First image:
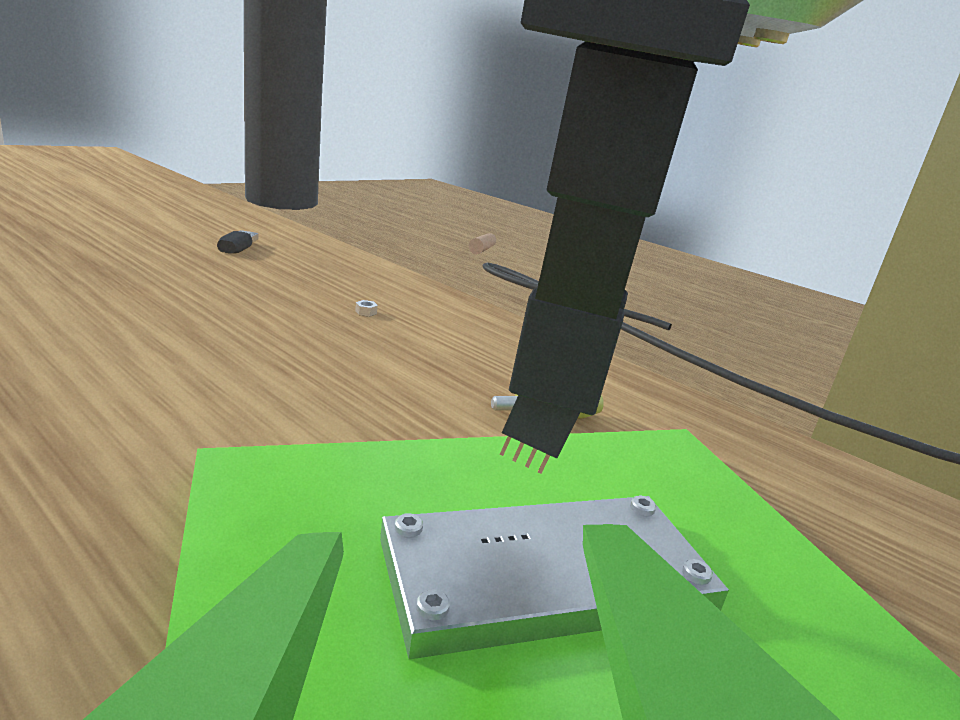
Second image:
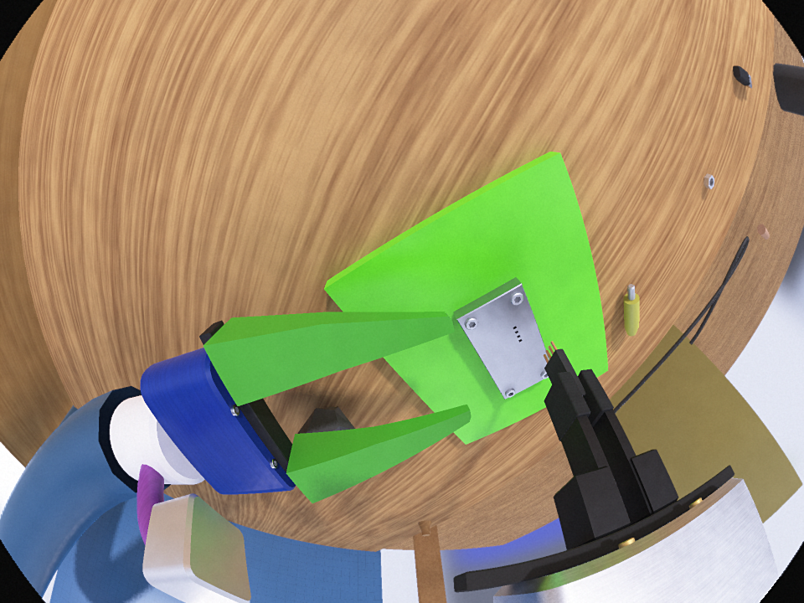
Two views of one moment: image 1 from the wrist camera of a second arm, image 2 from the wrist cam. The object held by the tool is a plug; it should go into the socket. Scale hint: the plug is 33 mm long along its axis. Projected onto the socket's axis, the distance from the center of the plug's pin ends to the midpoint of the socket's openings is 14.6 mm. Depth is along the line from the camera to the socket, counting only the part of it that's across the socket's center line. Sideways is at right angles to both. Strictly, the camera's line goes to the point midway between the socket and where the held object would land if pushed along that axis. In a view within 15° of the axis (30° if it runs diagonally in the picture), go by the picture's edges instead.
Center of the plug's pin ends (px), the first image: [520, 463]
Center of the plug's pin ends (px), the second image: [547, 348]
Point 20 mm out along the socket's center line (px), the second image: [532, 358]
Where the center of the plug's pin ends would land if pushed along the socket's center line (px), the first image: [511, 510]
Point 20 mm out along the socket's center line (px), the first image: [518, 469]
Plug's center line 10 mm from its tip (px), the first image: [535, 430]
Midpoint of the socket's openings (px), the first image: [505, 538]
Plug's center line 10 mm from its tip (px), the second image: [555, 363]
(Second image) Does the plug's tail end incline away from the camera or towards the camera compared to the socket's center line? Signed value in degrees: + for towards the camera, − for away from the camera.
-12
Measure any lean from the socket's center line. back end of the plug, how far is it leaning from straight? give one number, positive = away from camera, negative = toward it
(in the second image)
+12°
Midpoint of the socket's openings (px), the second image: [517, 334]
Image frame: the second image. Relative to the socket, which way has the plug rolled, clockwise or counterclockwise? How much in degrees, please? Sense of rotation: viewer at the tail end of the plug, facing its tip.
32° clockwise
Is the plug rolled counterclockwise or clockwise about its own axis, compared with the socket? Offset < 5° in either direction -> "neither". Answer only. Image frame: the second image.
Clockwise
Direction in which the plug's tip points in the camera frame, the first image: [-0.35, 0.86, 0.37]
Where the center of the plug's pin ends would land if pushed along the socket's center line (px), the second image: [536, 331]
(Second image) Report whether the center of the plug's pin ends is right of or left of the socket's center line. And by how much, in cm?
0.94 cm right
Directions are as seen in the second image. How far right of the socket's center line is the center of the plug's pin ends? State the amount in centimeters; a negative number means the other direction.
0.94
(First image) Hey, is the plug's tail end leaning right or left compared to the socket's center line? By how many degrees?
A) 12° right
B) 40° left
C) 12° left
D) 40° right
A
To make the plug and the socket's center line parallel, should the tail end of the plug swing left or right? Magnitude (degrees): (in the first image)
12° left
